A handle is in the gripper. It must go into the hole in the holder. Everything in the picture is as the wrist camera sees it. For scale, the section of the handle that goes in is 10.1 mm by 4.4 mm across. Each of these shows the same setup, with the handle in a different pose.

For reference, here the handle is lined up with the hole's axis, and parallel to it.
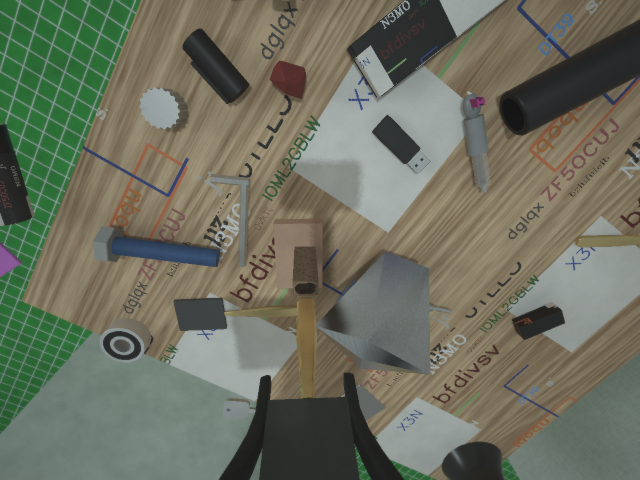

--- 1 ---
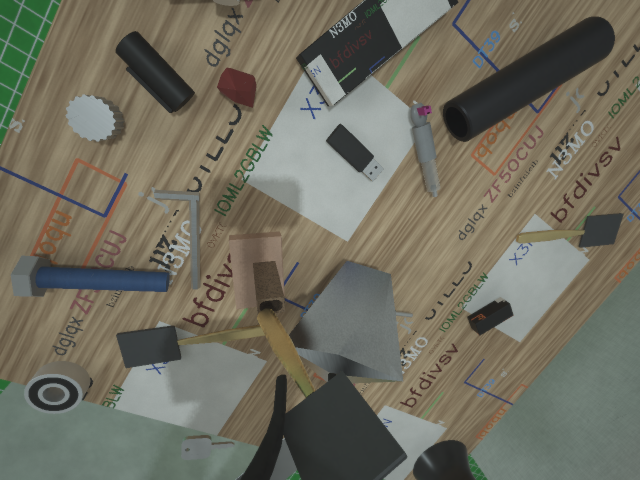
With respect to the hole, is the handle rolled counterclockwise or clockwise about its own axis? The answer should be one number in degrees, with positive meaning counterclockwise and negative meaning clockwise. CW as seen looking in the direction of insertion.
25

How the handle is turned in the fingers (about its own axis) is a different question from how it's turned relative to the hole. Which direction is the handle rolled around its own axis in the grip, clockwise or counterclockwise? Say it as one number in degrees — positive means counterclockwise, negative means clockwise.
26

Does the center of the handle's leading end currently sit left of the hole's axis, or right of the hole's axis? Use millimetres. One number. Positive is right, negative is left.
-4.8

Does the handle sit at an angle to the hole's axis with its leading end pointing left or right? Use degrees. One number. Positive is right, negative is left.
-12

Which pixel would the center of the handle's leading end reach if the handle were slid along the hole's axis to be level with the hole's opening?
(263, 311)

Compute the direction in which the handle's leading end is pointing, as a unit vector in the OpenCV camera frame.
[-0.41, -0.28, 0.87]

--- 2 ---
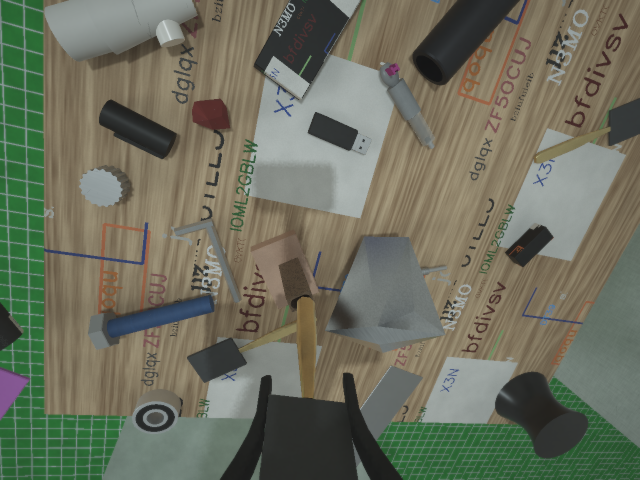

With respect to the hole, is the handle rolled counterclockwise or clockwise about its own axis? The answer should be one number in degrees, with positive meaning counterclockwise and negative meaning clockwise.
-31

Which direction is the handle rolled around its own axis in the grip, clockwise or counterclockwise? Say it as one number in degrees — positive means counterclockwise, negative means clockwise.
-12

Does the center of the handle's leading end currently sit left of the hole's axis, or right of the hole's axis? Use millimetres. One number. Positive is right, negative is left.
3.3

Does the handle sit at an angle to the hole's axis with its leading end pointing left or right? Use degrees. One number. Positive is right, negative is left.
9

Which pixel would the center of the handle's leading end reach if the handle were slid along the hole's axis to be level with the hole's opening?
(302, 288)

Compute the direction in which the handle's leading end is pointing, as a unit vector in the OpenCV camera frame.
[-0.05, -0.39, 0.92]

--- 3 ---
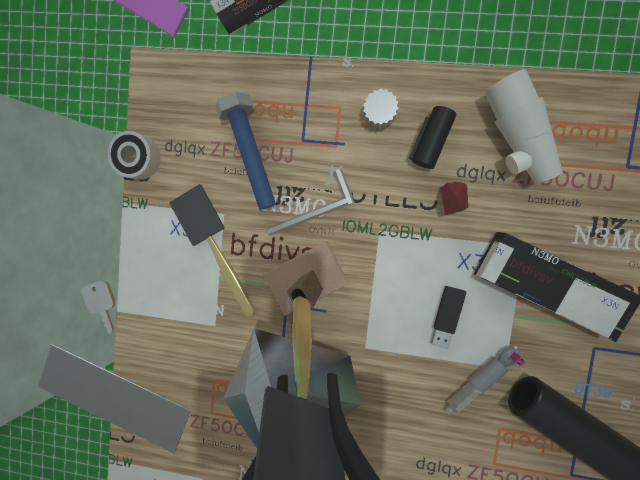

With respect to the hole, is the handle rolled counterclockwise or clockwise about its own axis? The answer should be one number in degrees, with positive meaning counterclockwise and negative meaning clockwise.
32

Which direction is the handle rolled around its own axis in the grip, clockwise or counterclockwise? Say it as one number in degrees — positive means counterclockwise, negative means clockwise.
-29

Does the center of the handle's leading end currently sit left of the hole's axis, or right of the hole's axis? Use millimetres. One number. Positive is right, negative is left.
1.9

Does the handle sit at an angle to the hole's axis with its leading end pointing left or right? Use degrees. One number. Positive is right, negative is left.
-9

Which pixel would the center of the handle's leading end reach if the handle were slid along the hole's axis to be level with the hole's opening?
(303, 297)

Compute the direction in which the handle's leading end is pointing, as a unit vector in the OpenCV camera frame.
[-0.05, -0.39, 0.92]
